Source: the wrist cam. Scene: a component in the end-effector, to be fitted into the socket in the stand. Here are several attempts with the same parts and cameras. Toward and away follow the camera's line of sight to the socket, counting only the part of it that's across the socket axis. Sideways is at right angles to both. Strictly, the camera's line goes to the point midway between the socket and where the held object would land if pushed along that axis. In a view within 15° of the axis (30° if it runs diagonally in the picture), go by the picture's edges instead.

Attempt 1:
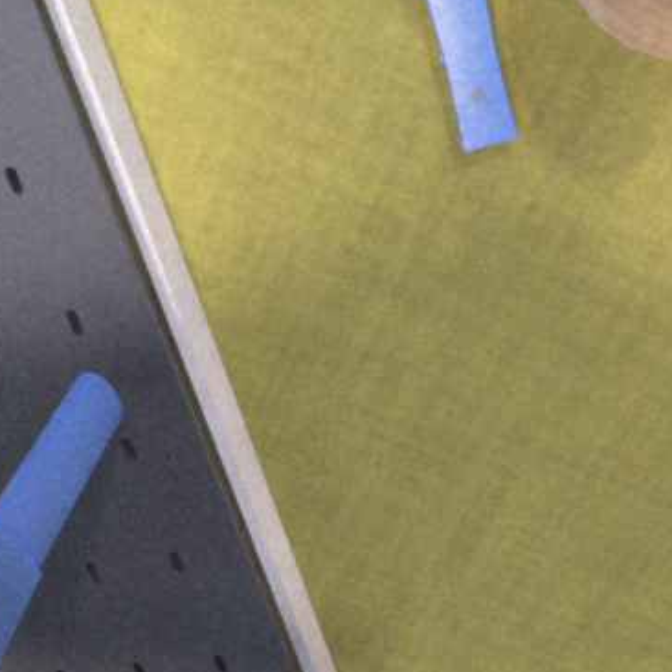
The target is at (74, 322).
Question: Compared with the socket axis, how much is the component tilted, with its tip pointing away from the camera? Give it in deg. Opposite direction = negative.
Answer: +0.9
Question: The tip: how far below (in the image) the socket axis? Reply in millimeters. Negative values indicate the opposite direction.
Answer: +9.3
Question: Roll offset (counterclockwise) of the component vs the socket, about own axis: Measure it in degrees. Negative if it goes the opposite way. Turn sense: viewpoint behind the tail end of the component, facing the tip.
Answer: 0.0
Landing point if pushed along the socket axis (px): (115, 374)
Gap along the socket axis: 1.5 mm

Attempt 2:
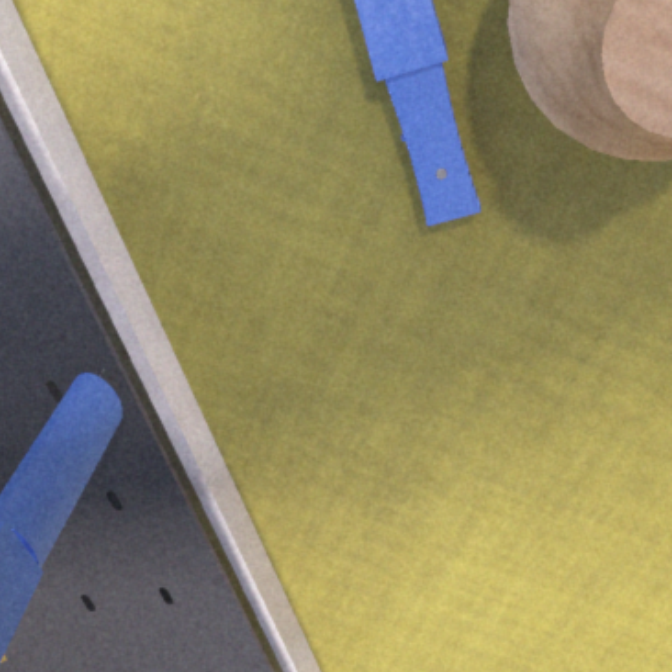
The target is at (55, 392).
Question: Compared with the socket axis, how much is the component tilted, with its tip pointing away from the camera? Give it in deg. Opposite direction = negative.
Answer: +5.2
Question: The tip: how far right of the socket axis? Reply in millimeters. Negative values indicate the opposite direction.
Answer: +5.2
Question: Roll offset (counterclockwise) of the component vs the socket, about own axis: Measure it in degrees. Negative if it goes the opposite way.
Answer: +5.5
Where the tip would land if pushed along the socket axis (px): (111, 378)
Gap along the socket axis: 0.2 mm

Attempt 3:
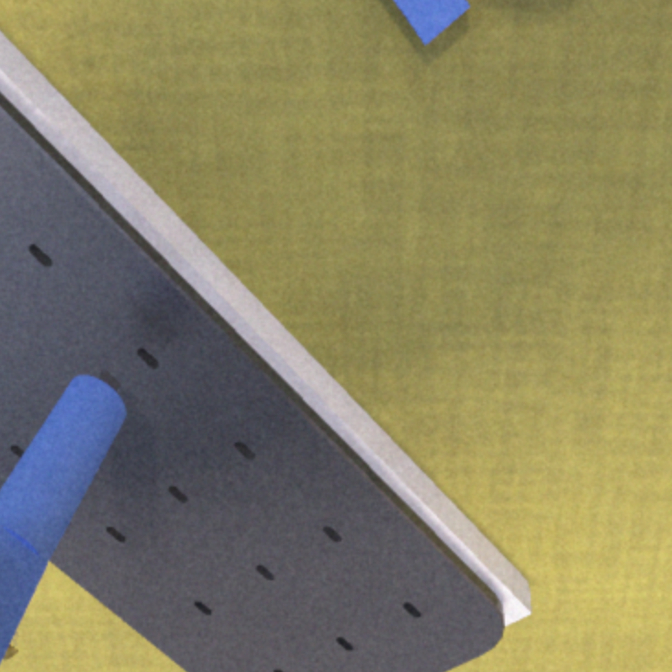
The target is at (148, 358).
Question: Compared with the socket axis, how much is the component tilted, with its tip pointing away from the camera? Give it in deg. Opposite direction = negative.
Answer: +2.1
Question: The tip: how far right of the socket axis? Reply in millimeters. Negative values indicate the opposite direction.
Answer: -3.2
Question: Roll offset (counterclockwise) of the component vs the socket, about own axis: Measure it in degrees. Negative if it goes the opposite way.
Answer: +0.4
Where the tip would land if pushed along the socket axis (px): (124, 356)
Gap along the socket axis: 6.2 mm

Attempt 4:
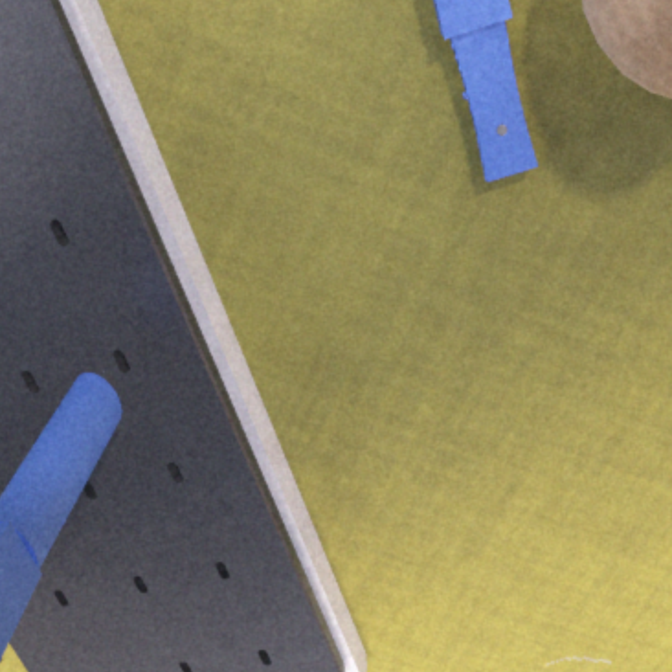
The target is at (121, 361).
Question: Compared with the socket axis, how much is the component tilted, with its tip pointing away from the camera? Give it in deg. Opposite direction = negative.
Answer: 0.0
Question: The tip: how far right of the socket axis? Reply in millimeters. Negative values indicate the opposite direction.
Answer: 0.0
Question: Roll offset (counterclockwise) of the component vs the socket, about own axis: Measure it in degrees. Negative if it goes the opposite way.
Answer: 0.0
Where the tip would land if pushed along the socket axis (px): (121, 361)
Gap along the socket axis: 5.1 mm

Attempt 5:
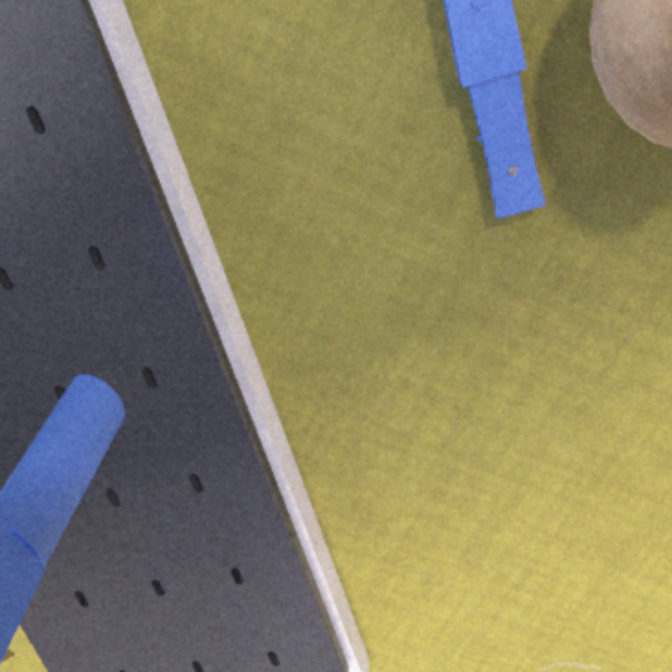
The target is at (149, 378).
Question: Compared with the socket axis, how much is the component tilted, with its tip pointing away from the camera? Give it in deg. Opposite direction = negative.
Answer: 0.0
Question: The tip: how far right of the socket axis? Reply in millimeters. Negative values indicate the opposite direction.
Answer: -5.0
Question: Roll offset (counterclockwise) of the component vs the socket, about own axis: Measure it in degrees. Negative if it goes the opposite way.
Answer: +18.6
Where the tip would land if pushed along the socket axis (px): (134, 339)
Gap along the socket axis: 11.7 mm

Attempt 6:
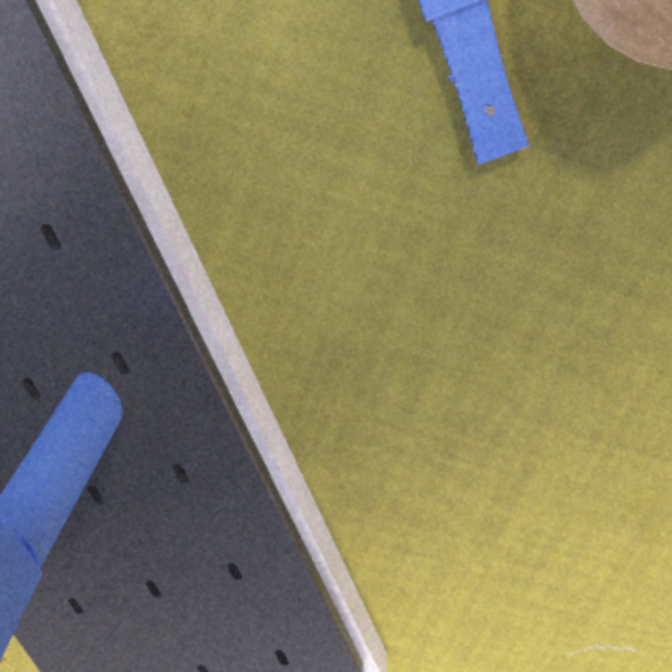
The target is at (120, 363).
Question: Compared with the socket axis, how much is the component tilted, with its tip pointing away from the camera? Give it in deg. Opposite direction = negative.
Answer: -0.2
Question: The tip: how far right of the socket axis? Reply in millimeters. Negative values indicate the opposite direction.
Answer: 0.0
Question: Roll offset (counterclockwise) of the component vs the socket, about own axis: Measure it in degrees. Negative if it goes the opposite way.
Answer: 0.0
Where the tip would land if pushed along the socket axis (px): (120, 363)
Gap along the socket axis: 4.5 mm
